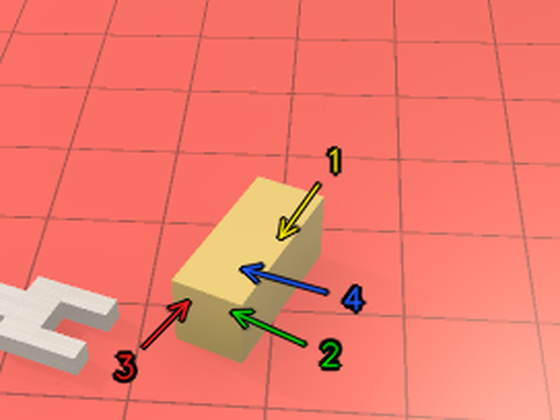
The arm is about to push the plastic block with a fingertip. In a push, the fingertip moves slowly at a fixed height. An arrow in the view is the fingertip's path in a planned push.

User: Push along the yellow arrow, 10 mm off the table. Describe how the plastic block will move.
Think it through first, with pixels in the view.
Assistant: The push goes from (318, 184) to (280, 237).
In the view, it goes mostly down.
The center of mass is at (250, 266). Projected to the push's height, it's at (250, 278).
The push's line passes through the center of mass.
Pushing down, through the center of mass, slides it with almost no turn.
Answer: It slides along with almost no turn.
